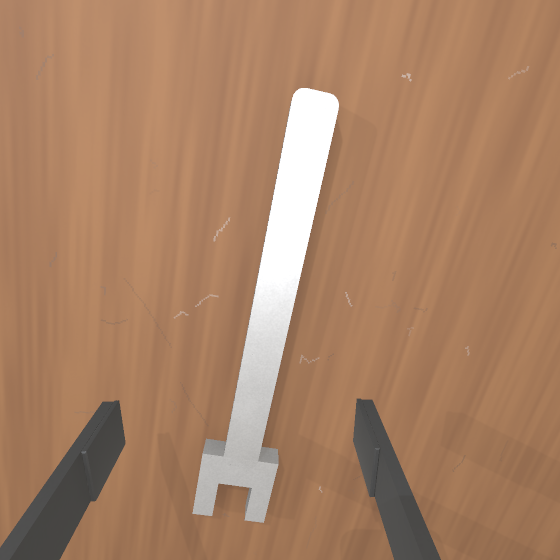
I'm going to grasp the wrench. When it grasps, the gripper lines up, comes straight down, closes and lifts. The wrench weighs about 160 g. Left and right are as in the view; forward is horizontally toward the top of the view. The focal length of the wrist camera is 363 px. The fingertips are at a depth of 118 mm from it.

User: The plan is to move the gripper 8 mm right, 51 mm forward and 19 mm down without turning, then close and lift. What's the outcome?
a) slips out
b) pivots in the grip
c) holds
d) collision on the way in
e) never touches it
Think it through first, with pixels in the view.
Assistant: Open fingertips: (150, 252) and (375, 253)
Their height above the table: 5 mm
Way in: clear.
The fingers overlap it by 3 mm from their tips.
Width at the pads: 15 mm
Once gripped, the pads press on it head-on.
Weight: about 160 g
Center of mass: (261, 358), 41 mm horizontally from the middle of where it's gripped
The pads can hold that.
Answer: c
